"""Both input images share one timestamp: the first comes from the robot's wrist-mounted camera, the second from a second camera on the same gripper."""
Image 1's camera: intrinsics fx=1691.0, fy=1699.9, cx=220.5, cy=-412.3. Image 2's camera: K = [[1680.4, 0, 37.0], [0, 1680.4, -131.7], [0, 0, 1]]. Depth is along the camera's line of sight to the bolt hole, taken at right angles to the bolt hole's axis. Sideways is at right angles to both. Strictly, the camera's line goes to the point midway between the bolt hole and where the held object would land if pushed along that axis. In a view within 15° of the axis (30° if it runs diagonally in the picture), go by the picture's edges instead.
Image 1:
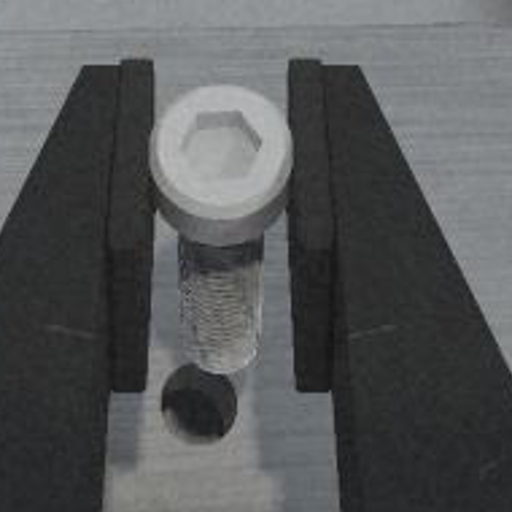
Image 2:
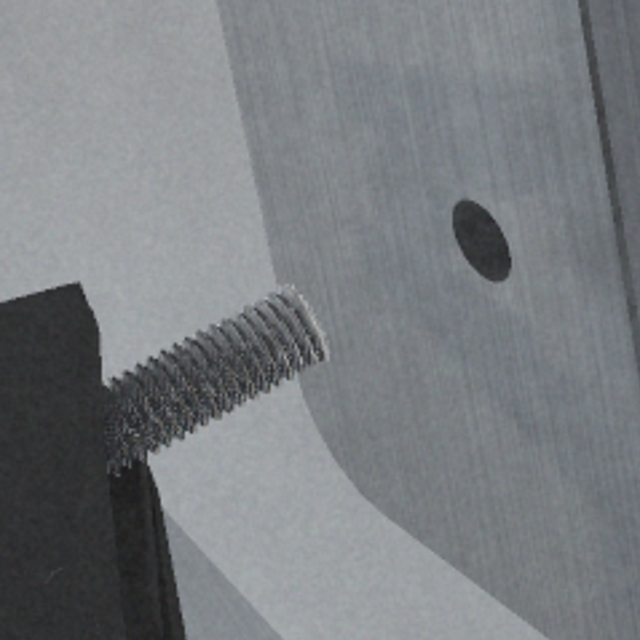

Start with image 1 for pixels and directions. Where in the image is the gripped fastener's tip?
(220, 335)

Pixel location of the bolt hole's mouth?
(198, 403)

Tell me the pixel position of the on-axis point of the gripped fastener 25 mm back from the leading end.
(220, 163)

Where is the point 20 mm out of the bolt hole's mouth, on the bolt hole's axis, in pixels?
(236, 322)

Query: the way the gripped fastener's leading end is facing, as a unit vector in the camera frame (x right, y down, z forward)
[0.00, 0.74, 0.68]

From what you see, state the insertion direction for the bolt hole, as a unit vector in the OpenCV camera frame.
[-0.14, 0.65, 0.75]

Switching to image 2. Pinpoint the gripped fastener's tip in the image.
(308, 321)

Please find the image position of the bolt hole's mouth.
(481, 240)

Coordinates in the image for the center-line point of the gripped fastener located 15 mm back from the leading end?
(117, 424)

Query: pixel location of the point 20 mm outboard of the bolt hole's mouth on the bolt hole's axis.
(249, 351)

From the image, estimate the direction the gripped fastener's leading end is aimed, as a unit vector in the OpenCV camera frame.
[0.89, -0.40, 0.23]

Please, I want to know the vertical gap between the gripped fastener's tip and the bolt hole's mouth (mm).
15 mm

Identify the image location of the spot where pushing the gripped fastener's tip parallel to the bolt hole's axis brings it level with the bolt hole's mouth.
(475, 241)

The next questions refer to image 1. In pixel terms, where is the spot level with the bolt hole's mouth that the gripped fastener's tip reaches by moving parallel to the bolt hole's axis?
(194, 394)

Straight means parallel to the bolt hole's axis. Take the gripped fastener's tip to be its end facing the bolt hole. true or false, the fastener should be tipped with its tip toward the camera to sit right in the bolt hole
false

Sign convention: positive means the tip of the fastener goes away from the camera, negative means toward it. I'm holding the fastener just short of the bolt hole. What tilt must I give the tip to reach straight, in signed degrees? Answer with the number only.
2

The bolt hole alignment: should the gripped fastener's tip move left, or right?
Right
